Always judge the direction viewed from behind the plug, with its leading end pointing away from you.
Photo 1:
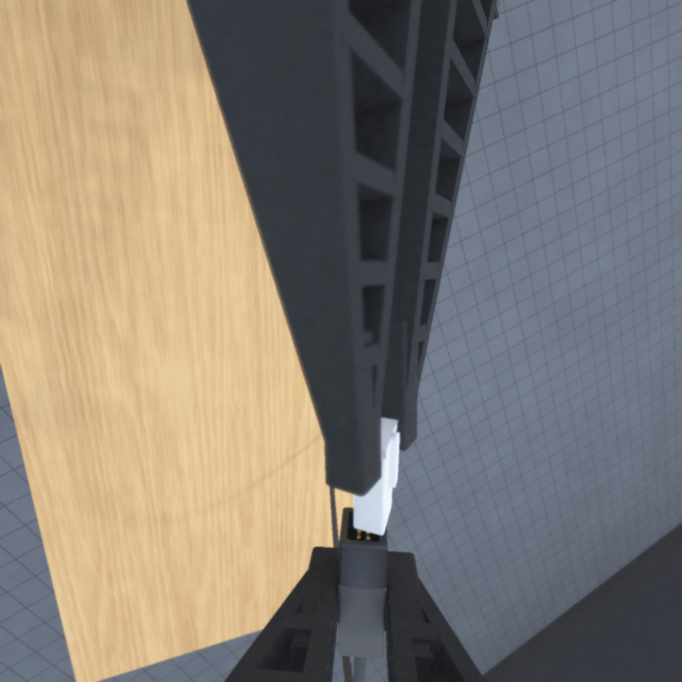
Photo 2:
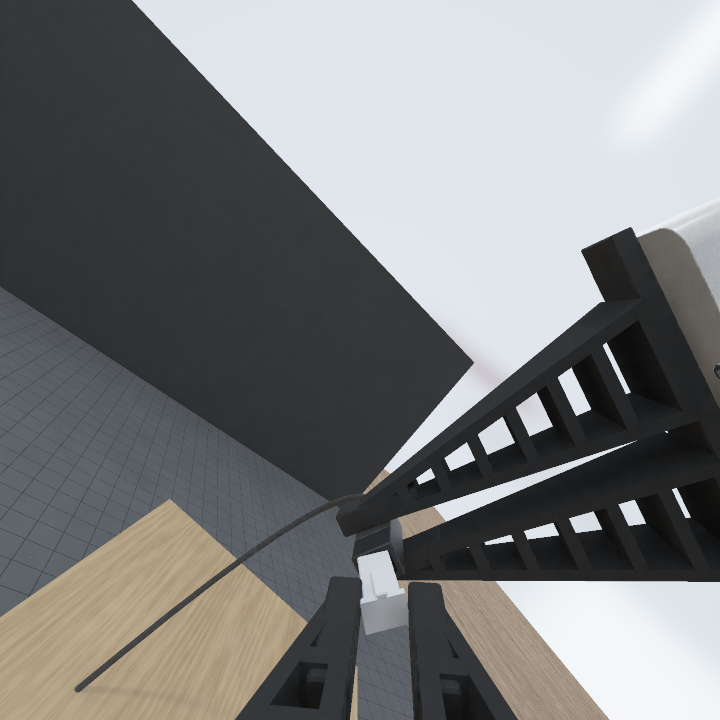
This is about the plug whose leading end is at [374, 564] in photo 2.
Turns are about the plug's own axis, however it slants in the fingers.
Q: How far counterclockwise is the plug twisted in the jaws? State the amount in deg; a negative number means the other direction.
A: 13

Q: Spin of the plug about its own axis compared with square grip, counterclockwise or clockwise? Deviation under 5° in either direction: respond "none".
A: Counterclockwise
